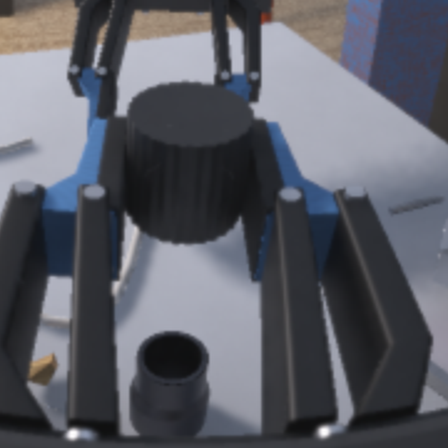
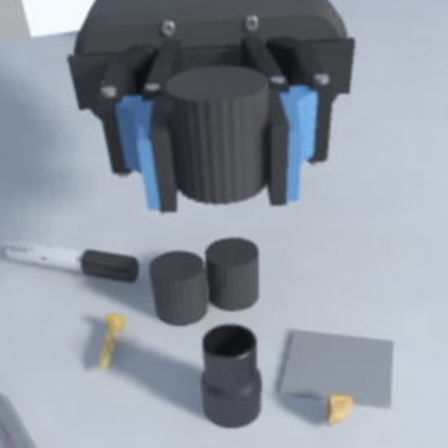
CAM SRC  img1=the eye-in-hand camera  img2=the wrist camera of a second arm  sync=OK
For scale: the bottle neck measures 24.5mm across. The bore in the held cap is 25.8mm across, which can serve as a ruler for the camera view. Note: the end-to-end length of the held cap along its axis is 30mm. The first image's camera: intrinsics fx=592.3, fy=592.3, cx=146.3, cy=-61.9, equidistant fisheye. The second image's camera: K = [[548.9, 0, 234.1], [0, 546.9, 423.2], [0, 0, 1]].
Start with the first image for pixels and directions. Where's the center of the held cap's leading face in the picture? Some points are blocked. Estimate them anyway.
(183, 206)
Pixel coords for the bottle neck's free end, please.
(172, 356)
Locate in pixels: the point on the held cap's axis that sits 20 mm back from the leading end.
(188, 146)
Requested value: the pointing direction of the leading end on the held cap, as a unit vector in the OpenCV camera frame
[-0.02, 0.97, 0.25]
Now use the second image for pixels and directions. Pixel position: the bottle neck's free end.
(229, 340)
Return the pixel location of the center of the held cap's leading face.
(221, 182)
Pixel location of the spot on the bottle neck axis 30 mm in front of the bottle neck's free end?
(226, 282)
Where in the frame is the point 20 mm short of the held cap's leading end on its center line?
(218, 120)
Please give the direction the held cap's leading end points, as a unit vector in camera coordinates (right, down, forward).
[0.04, 0.66, 0.75]
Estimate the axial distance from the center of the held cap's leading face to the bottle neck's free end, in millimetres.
71
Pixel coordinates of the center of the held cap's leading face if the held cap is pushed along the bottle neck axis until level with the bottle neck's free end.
(229, 341)
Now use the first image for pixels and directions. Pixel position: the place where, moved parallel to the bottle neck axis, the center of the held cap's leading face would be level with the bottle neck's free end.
(172, 355)
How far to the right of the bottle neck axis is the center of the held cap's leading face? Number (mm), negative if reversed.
0
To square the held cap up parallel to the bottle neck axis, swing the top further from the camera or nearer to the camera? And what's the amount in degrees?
0°
